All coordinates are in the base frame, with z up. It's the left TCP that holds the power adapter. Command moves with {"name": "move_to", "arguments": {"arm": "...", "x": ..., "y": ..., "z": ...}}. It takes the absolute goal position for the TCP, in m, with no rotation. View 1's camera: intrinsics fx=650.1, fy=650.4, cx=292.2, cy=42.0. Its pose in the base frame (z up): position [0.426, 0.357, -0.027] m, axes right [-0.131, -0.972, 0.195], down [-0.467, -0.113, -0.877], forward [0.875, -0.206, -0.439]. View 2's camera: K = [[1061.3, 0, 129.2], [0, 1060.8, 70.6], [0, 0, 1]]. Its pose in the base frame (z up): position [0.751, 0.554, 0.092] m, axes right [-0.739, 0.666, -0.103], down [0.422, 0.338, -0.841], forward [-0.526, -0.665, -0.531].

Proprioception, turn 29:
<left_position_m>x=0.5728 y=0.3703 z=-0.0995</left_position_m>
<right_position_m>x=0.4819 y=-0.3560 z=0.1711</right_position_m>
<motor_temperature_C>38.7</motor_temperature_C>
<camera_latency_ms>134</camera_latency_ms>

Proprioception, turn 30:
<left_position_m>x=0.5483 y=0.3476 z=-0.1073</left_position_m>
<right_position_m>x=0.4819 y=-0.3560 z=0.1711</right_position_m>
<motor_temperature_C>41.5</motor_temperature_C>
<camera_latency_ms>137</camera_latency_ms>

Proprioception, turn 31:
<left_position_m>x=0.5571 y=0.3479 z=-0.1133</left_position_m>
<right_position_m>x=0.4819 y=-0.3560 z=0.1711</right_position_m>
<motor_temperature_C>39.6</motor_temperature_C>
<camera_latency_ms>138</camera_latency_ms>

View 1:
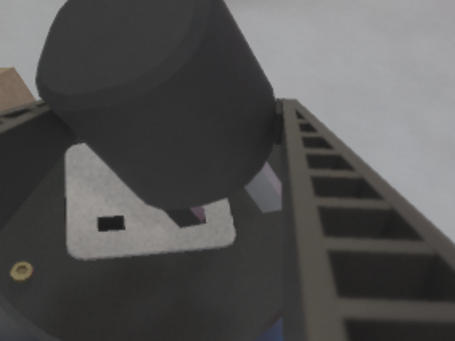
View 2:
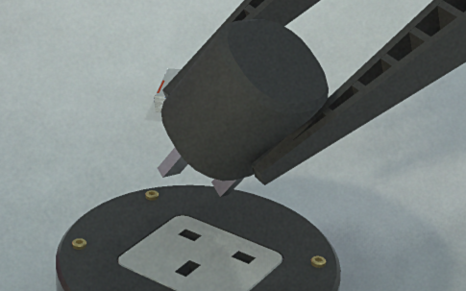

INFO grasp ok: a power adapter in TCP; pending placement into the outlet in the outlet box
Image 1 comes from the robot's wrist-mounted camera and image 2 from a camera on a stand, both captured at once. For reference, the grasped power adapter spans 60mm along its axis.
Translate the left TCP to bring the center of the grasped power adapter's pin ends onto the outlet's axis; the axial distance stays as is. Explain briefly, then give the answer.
Now at x=0.5571 y=0.3479 z=-0.1133
Move by x=0.0108 y=0.0202 z=0.0026
x: 0.5571 + 0.0108 = 0.5679
y: 0.3479 + 0.0202 = 0.3681
z: -0.1133 + 0.0026 = -0.1107
Final answer: {"name": "move_to", "arguments": {"arm": "left", "x": 0.5679, "y": 0.3681, "z": -0.1107}}

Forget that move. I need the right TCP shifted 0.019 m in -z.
{"name": "move_to", "arguments": {"arm": "right", "x": 0.4819, "y": -0.3560, "z": 0.1521}}

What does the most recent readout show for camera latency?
138 ms

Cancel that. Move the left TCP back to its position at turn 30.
{"name": "move_to", "arguments": {"arm": "left", "x": 0.5483, "y": 0.3476, "z": -0.1073}}
